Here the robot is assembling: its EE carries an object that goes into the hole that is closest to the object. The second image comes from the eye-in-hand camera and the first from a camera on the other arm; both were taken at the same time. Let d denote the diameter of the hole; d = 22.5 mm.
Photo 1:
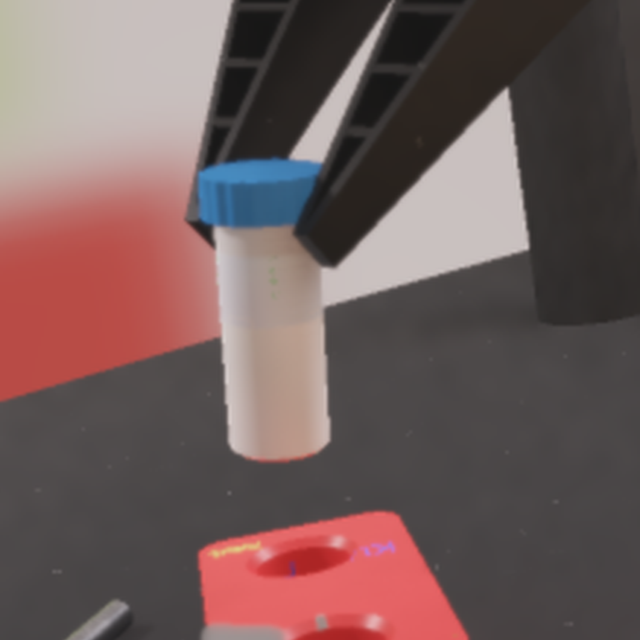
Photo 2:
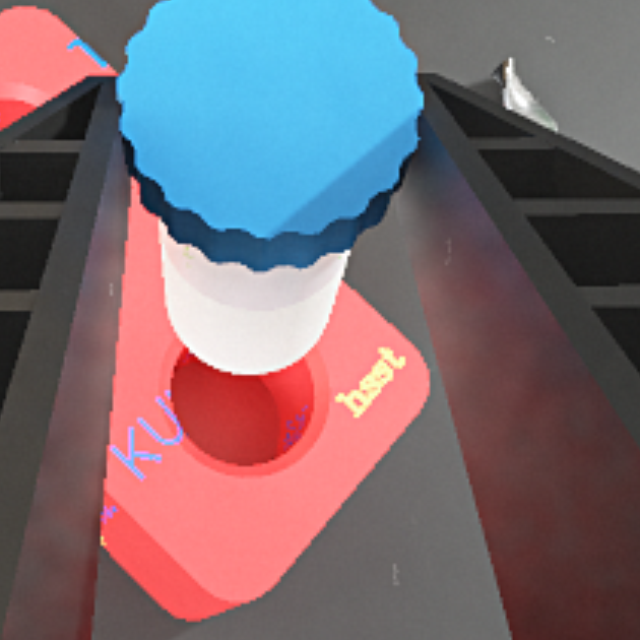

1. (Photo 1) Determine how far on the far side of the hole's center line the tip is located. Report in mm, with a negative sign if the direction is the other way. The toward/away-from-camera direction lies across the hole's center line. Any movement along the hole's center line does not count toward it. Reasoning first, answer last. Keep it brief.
Photo 1: tip at [279, 444], hole at [302, 556]
Photo 2: tip at [248, 294], hole at [245, 388]
Let g be the gap along the axis, d the offset away from photo 1's camera, and s the offset to the right in photo 1
s ≈ -0.5 mm
In photo 1 it looks 25.3 mm out along the axis: 0.94 g + 0.33 d = 25.3
In photo 2 it looks -7.6 mm across the axis (right is positive): 1.0 d - 0.09 s = -7.6
Solving: g = 29.6 mm, d = -7.6 mm
Answer: -7.6
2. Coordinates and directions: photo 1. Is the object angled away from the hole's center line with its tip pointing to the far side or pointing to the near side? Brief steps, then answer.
If it were straight, the object would be seen about 75° from end-on
It's seen about 69° from end-on
Its tail end leans 75 - 69 = 6° to the near side, so its tip points to the far side
Answer: Far side
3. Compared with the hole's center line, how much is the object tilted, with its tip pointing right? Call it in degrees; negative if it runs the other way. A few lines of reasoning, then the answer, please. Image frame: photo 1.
Tip at [279, 444]
50 mm back along its center line: [266, 224]
If it were straight, that would be at [240, 224]
The difference has a component of 25.7 px right
At about 4.7 px/mm, that's 25.7 / 4.7 = 5.5 mm
Its tail end leans asin(5.5 / 50) = 6° that way, so its tip points left
Answer: -6
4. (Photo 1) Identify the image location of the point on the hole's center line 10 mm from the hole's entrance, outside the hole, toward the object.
[294, 516]
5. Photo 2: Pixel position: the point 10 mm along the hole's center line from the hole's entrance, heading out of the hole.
[258, 373]
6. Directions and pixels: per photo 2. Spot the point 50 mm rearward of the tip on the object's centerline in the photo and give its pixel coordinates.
[264, 145]
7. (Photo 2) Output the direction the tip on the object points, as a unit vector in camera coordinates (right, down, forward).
[-0.01, 0.42, 0.91]
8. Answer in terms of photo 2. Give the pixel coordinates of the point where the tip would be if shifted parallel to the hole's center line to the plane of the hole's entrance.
[212, 349]
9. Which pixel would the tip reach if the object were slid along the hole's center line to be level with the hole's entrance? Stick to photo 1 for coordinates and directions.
[301, 567]
